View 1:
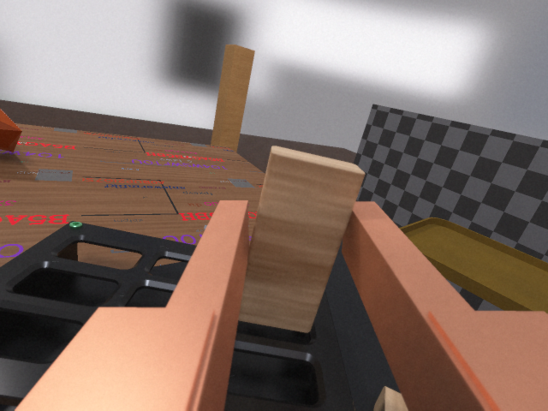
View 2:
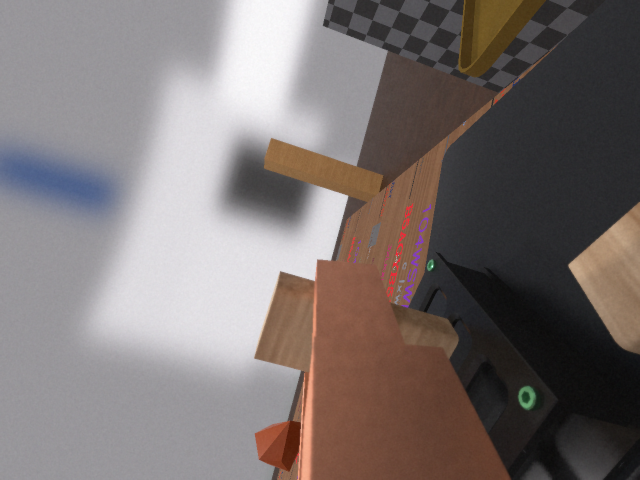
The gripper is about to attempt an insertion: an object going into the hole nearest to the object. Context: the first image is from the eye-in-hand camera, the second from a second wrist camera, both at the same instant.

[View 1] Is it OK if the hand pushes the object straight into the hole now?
Yes. It's lined up and straight, so guide it straight in.

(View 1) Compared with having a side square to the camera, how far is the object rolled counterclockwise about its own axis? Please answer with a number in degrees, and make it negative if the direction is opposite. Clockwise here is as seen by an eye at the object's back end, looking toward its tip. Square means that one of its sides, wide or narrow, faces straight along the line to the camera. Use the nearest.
+11
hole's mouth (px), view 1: (271, 319)
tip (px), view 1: (273, 314)
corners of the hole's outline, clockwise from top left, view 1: (234, 298), (308, 312), (312, 342), (228, 327)
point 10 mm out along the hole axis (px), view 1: (276, 300)
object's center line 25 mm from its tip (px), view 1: (287, 263)
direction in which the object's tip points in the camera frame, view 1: [-0.22, 0.91, 0.36]
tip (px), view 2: (435, 359)
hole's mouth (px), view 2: (442, 361)
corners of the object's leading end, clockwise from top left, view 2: (446, 316), (460, 339), (424, 404), (414, 376)
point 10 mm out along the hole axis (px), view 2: (418, 355)
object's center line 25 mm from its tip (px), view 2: (374, 343)
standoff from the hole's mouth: 2.8 mm
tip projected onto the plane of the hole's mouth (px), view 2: (441, 361)
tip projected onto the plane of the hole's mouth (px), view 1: (271, 319)

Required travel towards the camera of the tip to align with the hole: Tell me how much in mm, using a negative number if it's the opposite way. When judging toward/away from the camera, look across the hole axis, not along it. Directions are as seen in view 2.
+0.2

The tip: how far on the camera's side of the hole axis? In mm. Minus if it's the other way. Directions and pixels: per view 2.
-0.2
